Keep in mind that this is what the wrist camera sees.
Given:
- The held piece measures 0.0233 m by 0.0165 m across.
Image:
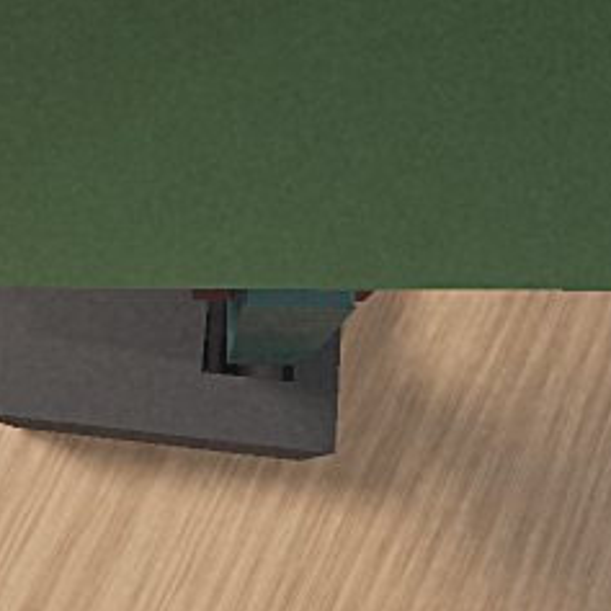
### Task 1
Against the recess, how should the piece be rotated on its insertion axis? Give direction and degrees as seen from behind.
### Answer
Clockwise 4.8°
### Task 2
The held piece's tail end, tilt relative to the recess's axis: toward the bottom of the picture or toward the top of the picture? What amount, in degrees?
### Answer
up, 0.1°
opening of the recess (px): (251, 318)
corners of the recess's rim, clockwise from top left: (211, 258), (300, 265), (293, 382), (201, 372)
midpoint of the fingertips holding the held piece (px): (277, 282)
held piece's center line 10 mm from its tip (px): (268, 302)
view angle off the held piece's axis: 14.5°
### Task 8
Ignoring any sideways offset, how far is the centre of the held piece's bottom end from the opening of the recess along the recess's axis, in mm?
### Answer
Can't tell exactly when looking along the axis: roughly 0 to 7 mm. A look from the side would settle it.
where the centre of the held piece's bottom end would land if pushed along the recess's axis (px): (262, 318)
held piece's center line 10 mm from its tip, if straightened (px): (269, 302)
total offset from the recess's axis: 2.5 mm
